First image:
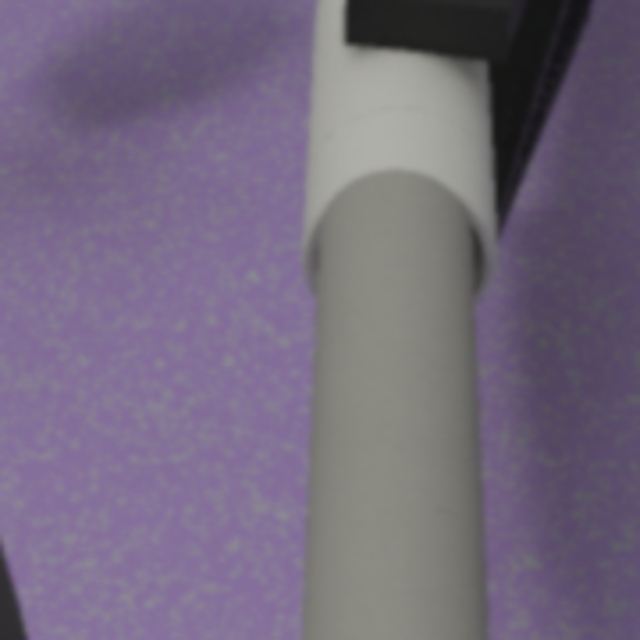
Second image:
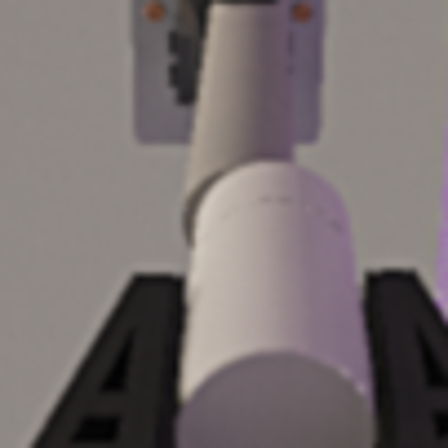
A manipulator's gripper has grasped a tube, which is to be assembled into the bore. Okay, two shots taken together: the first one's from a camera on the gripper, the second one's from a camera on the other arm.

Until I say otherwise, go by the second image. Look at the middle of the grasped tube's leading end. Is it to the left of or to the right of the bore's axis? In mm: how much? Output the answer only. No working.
Left, 4 mm

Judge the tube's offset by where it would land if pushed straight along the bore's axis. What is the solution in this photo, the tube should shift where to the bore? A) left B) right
B

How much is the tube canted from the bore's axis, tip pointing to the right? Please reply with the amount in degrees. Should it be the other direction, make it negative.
0
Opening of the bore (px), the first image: (399, 265)
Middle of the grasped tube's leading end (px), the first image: (395, 237)
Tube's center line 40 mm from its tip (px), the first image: (395, 535)
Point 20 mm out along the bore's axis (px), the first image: (399, 400)
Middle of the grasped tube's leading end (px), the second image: (239, 221)
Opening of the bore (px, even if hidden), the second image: (273, 230)
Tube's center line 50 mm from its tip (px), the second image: (246, 88)
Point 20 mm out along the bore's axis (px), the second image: (272, 168)
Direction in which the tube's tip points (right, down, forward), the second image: [-0.01, 0.47, -0.88]
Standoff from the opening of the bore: 2 mm
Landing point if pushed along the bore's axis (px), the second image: (239, 227)
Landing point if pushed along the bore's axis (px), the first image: (395, 227)
